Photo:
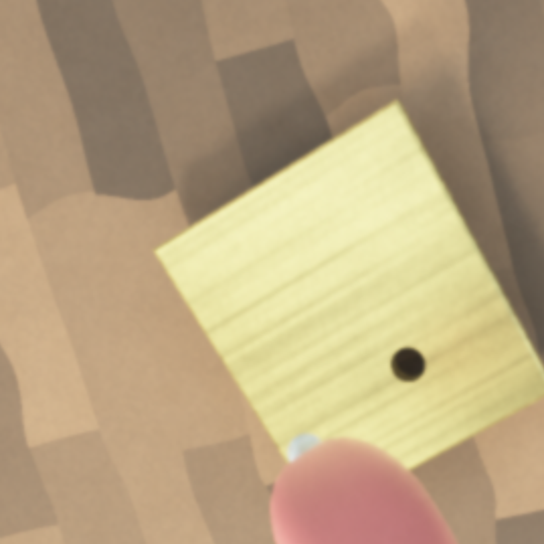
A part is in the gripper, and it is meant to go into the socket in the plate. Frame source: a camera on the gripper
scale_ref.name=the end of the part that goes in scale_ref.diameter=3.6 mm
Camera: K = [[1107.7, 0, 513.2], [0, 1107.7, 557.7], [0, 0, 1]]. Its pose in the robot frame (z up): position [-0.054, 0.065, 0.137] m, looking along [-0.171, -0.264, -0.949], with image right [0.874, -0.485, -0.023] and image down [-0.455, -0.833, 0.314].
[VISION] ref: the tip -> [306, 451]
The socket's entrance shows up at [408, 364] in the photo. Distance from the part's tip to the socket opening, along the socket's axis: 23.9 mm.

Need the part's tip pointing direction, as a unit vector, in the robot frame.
[-0.29, 0.17, -0.94]

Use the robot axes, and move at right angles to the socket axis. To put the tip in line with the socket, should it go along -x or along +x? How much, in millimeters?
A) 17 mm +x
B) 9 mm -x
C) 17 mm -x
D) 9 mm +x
D

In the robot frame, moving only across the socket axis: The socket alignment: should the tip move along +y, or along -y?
+y

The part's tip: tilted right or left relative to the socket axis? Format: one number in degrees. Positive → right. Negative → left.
-20

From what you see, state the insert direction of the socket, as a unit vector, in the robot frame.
[0.00, 0.00, -1.00]

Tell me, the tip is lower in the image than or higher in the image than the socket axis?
lower

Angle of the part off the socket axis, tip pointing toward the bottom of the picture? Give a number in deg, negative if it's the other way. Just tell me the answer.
-1
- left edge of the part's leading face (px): [287, 453]
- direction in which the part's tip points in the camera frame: [-0.31, -0.31, 0.90]
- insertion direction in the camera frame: [0.02, -0.31, 0.95]
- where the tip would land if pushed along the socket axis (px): [347, 405]
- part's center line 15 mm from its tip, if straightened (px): [270, 492]
